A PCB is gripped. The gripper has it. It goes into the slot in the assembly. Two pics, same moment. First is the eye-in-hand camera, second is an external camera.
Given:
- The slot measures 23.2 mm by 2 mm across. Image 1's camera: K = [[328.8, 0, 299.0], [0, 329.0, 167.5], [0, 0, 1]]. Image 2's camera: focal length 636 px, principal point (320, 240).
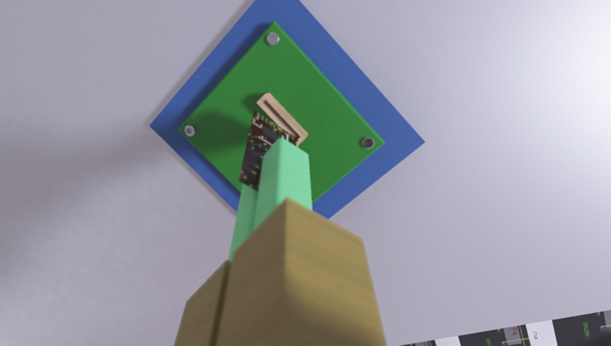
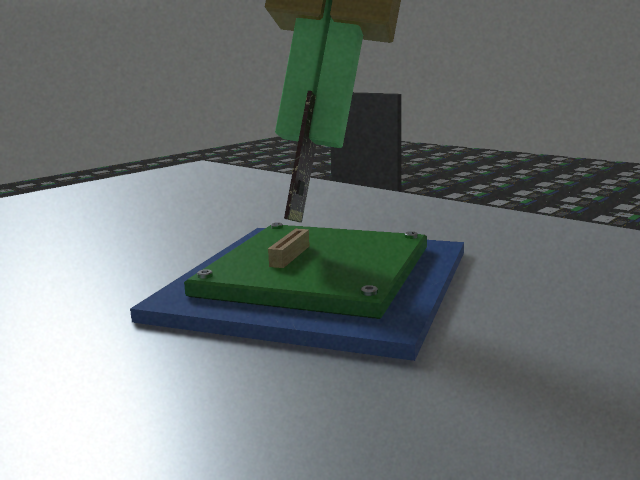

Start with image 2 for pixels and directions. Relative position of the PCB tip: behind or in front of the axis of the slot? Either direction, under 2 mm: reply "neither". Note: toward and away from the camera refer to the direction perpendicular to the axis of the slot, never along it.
neither
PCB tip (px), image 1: (276, 126)
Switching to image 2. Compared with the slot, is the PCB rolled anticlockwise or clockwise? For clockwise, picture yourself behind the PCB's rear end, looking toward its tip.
anticlockwise
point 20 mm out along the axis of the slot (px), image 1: (271, 127)
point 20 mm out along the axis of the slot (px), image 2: (286, 187)
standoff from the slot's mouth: 7.1 mm
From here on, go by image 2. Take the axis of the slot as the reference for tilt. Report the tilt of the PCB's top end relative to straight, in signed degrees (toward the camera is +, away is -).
-16°
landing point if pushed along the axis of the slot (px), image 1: (279, 123)
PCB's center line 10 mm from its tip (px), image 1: (275, 137)
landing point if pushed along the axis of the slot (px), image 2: (294, 238)
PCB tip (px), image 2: (293, 220)
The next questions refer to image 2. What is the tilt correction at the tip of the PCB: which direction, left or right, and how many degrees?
Right, 13°
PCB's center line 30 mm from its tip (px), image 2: (307, 143)
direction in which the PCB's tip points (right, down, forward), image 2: [-0.18, 0.98, 0.01]
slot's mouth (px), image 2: (289, 238)
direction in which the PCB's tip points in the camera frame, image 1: [-0.02, -0.58, 0.81]
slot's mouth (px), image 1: (281, 120)
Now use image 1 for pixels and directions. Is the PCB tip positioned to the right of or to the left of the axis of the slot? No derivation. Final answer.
left
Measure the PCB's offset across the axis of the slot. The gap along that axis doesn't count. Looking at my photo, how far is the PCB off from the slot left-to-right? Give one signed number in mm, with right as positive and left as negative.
-1.1 mm
